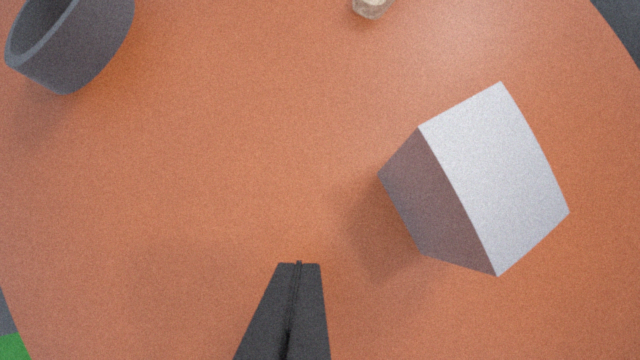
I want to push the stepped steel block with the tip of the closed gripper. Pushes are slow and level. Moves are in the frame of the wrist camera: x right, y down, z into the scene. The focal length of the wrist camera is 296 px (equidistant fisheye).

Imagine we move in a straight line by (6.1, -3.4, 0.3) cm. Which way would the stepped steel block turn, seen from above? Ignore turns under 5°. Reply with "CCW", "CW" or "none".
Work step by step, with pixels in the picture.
The push goes from (300, 278) to (464, 180).
In the picture, it goes mostly right.
The center of mass is at (466, 179).
The push's line passes through the center of mass.
Pushing right, through the center of mass, slides it with almost no turn.
Answer: none

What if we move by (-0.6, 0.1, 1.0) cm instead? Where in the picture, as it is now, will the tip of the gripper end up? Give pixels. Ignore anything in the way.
(285, 272)

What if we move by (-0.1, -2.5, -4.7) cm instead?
(274, 232)

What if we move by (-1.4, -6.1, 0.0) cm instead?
(259, 102)
